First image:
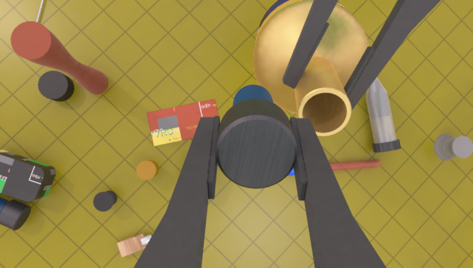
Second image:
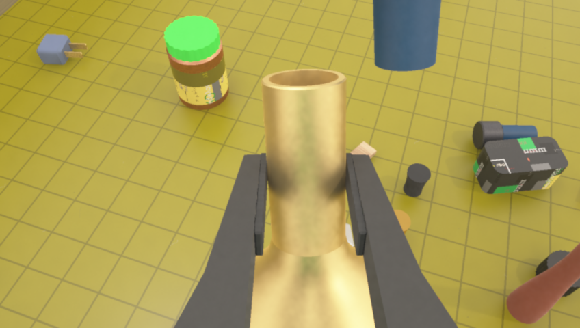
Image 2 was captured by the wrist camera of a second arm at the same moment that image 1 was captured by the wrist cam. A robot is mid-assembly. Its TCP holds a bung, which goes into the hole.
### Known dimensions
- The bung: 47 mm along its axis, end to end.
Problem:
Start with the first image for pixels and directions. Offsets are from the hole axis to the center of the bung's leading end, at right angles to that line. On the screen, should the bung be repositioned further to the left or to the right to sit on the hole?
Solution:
It should be repositioned further to the right.
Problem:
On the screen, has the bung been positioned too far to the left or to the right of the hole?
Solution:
It has been positioned too far to the left.
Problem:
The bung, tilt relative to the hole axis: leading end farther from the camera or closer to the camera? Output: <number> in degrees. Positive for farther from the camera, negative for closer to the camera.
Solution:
3
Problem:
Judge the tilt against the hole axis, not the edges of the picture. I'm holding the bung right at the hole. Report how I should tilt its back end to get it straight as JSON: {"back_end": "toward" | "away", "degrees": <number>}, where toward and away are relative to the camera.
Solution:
{"back_end": "away", "degrees": 3}
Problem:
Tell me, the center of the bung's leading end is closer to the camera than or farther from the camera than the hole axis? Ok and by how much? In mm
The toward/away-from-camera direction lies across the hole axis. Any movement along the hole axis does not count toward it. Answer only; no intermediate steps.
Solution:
6.9 mm closer
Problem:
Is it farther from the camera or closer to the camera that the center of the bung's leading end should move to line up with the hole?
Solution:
Farther
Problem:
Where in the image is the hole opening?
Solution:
(324, 113)
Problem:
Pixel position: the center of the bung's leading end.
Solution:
(253, 103)
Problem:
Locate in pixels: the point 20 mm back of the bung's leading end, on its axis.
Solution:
(254, 121)
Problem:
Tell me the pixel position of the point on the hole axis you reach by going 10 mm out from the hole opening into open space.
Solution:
(327, 123)
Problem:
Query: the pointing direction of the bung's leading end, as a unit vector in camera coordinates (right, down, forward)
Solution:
[0.02, -0.39, 0.92]
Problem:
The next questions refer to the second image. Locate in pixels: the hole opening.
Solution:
(303, 77)
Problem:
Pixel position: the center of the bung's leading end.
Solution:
(404, 62)
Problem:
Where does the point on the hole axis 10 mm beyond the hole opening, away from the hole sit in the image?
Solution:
(302, 37)
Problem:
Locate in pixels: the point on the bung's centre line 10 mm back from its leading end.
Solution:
(405, 24)
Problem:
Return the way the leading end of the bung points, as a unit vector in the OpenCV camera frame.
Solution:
[0.09, 0.88, 0.47]
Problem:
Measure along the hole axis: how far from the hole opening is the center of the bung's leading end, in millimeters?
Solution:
0.9 mm
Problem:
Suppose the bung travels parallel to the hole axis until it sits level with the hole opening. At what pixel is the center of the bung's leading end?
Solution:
(404, 65)
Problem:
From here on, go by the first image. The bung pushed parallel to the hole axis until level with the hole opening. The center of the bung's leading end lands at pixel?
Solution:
(253, 102)
